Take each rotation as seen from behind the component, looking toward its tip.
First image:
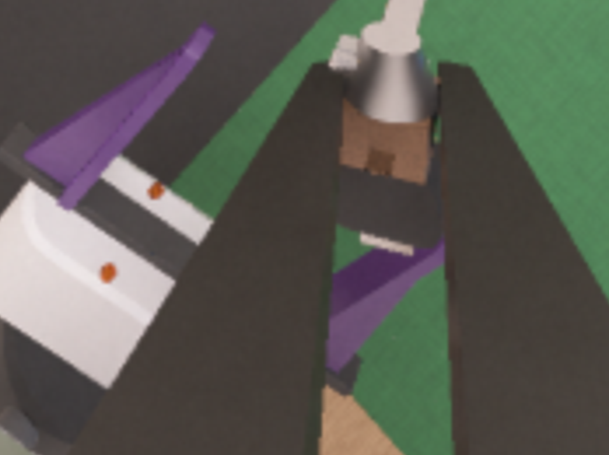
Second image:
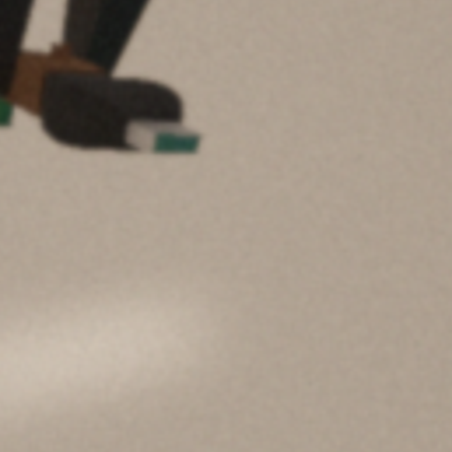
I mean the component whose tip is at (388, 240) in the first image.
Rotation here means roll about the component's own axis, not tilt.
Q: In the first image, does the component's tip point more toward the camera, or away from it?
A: Away
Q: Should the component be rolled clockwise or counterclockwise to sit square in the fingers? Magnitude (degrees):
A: Counterclockwise, 13.0°
